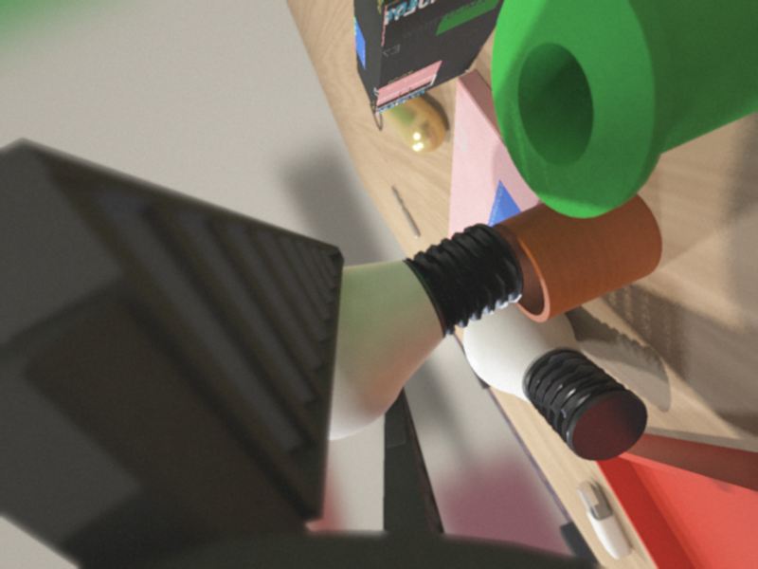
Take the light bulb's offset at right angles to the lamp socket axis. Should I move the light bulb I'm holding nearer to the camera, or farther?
I should move it nearer.

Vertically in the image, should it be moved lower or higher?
Lower

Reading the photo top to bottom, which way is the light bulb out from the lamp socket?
Toward the top

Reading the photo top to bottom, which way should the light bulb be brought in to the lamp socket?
Toward the bottom

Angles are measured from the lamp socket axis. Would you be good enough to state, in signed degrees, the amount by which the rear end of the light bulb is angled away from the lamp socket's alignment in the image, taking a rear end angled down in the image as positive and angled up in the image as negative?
+3°

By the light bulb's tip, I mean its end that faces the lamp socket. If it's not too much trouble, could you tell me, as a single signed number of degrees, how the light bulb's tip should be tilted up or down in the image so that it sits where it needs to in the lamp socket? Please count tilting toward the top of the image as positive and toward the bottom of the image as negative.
-3°

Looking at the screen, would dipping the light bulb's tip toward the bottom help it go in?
Yes

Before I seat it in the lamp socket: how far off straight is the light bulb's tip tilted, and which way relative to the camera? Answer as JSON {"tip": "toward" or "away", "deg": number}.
{"tip": "away", "deg": 8}
